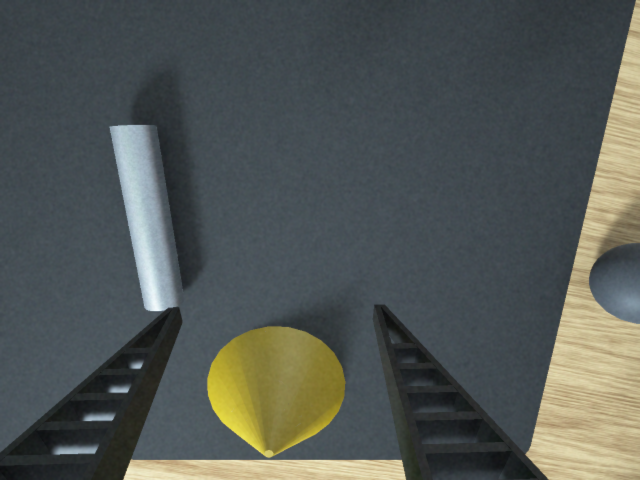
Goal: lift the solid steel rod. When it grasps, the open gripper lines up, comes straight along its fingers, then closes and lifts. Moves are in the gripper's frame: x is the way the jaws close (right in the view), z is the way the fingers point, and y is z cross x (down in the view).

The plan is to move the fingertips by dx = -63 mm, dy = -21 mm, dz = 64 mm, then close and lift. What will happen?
It's held firmly, and lifts cleanly.
